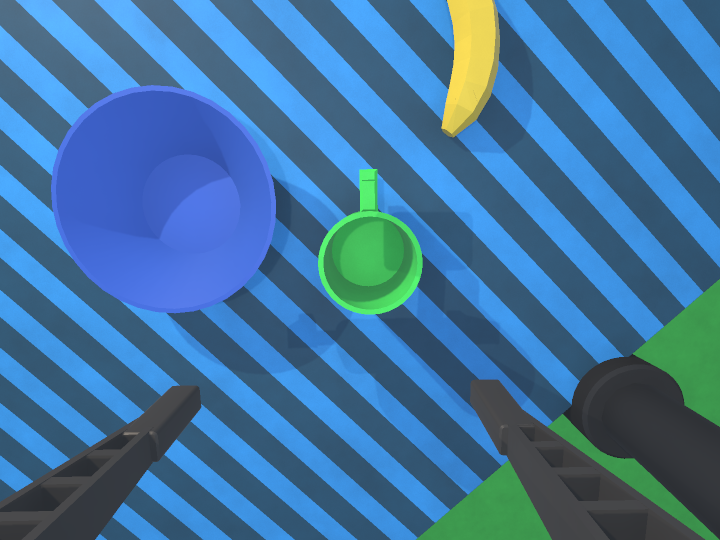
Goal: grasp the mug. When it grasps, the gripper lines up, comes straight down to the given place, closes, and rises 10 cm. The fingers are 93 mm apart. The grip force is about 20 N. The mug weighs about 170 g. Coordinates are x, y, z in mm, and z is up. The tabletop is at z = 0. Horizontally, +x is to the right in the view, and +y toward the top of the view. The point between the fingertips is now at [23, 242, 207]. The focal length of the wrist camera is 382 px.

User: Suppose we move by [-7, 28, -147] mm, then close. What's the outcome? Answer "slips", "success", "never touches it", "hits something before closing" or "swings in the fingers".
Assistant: hits something before closing

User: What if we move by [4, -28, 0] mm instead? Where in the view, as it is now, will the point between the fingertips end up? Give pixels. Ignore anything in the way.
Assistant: [347, 467]

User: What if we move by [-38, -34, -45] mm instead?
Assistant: [261, 416]

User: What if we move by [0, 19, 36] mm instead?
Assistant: [325, 390]

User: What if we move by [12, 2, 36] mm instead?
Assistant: [375, 457]

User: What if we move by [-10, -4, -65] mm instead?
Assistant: [324, 341]

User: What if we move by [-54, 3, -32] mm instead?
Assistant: [212, 351]

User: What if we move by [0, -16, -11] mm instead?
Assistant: [337, 420]

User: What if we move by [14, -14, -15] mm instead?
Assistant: [374, 410]
